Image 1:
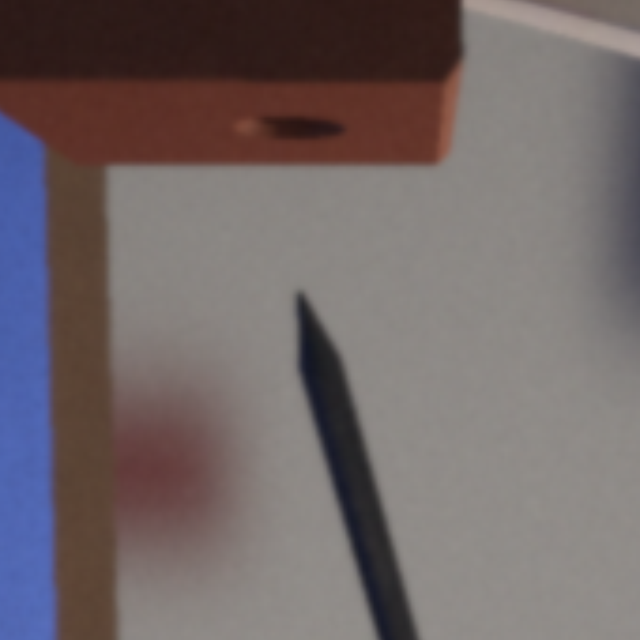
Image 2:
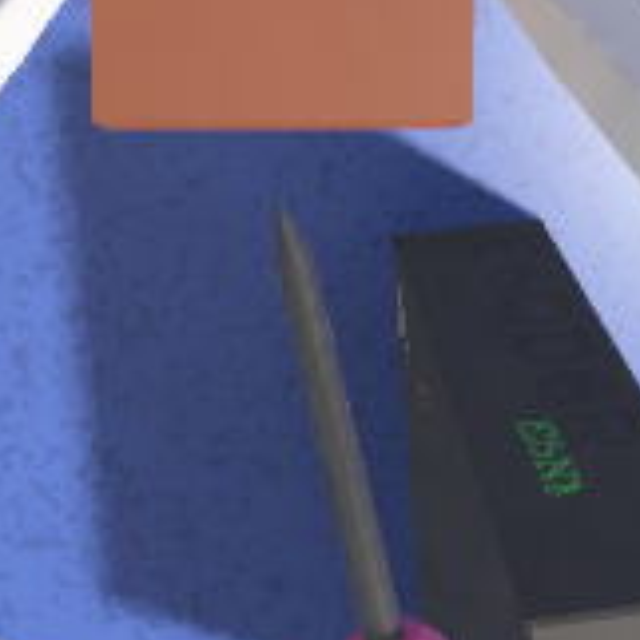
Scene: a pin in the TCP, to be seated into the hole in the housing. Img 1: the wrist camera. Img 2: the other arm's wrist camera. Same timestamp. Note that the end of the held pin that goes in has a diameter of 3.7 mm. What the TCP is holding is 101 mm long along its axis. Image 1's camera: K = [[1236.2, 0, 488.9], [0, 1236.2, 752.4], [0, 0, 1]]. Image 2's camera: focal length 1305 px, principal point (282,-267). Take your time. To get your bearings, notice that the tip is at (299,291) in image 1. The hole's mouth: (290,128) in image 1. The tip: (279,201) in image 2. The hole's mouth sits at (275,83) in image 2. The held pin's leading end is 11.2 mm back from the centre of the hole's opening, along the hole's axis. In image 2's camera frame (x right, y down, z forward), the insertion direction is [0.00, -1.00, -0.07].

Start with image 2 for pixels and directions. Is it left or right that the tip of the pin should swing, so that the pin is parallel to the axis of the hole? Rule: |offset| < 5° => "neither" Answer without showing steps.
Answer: Right

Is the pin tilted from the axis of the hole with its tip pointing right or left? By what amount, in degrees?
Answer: Left, 14.0°

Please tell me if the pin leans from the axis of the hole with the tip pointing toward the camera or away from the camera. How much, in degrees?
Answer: Away, 13.3°

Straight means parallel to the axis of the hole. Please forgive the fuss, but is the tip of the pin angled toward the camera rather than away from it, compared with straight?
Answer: No

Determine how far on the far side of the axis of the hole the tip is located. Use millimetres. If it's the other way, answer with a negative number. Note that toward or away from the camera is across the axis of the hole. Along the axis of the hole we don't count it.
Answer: -0.1
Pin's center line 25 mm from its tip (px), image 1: (384,587)
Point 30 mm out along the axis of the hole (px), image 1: (310,541)
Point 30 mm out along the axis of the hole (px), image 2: (275,396)
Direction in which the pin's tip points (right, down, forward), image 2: [-0.24, -0.96, 0.15]
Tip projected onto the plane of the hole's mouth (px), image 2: (279,84)
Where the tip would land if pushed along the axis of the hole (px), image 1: (291,129)
